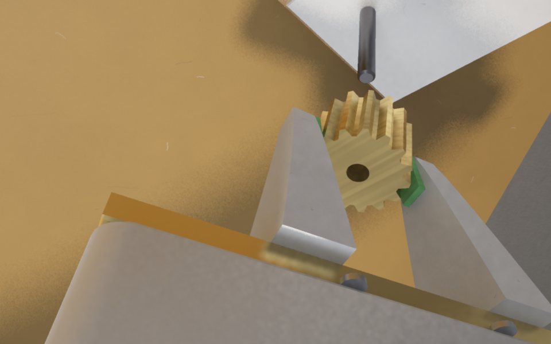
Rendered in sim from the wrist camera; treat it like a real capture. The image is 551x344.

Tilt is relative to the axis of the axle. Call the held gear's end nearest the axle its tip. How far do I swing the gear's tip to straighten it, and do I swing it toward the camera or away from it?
18°, toward the camera
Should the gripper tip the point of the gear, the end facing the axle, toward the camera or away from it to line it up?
Toward the camera
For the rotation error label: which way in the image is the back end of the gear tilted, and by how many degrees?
Left, 4°
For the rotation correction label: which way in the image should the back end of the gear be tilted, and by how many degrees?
Right, 4°
